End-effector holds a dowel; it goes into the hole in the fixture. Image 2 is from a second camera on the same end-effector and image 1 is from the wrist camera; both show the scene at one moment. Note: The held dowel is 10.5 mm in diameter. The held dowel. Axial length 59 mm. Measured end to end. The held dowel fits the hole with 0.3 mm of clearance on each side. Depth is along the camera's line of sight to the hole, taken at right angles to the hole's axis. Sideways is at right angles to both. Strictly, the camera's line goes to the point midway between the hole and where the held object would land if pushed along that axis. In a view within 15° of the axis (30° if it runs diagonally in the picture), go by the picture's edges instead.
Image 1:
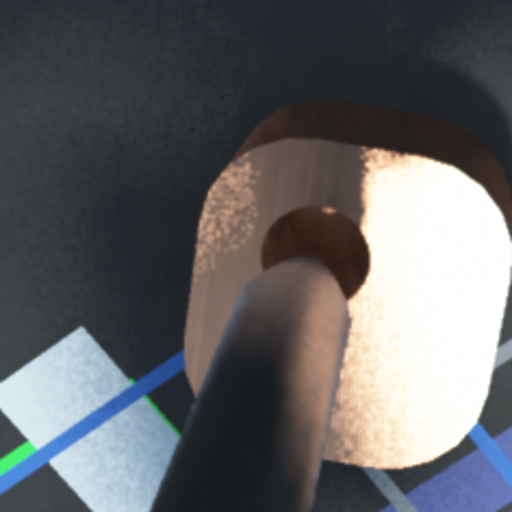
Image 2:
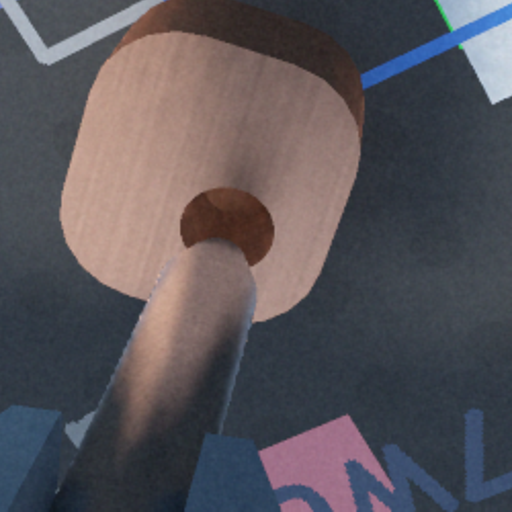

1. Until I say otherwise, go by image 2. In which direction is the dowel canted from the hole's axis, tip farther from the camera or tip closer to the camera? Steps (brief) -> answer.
Tip at (217, 264)
30 mm back along its center line: (154, 436)
If it were straight, that would be at (159, 457)
The difference has a component of 18.5 px closer to the camera
At about 9.83 px/mm, that's 18.5 / 9.83 = 1.9 mm
Its tail end leans asin(1.9 / 30) = 4° that way, so its tip points farther from the camera
Answer: farther
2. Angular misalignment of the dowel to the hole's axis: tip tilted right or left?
right
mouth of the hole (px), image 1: (315, 258)
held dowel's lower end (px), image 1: (302, 286)
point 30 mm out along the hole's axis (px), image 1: (251, 413)
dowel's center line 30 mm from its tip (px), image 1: (239, 488)
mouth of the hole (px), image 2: (227, 229)
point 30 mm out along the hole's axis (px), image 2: (175, 399)
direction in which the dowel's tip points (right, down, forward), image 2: [0.04, -0.25, 0.97]
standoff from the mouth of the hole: 7.2 mm
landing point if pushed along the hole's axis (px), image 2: (227, 231)
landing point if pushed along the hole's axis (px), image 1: (315, 256)
